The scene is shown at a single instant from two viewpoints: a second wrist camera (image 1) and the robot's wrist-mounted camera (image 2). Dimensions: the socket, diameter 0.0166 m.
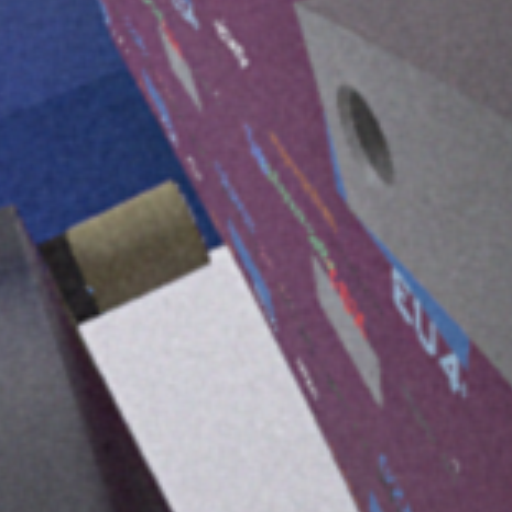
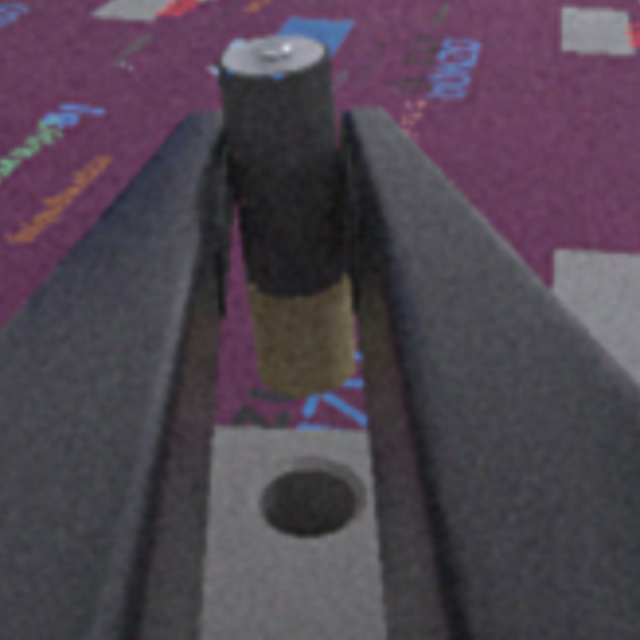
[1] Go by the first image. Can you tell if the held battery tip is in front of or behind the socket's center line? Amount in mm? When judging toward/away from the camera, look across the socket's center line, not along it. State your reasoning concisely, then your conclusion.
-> The first image: tip at (193, 221), socket at (365, 141)
The second image: tip at (307, 368), socket at (307, 496)
Let g be the gap along the axis, d the offset away from the first image's camera, and s the offset downward in the first image
s ≈ 1.0 mm
In the first image it looks 28.6 mm out along the axis: 0.95 g + 0.3 d = 28.6
In the second image it looks -0.1 mm across the axis (right is positive): -0.45 d - 0.89 s = -0.1
Solving: g = 30.7 mm, d = -1.8 mm
Final answer: In front, 1.8 mm
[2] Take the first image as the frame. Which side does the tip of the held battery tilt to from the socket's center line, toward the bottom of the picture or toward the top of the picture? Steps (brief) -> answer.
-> Tip at (193, 221)
20 mm back along its center line: (75, 277)
If it were straight, that would be at (71, 269)
The difference has a component of 9.2 px toward the bottom of the picture
At about 6.46 px/mm, that's 9.2 / 6.46 = 1.4 mm
Its tail end leans asin(1.4 / 20) = 4° that way, so its tip points toward the top of the picture
Final answer: Up
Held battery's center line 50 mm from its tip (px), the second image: (272, 54)
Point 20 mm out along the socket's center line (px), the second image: (308, 411)
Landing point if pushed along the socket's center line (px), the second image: (307, 505)
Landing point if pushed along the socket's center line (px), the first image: (370, 146)
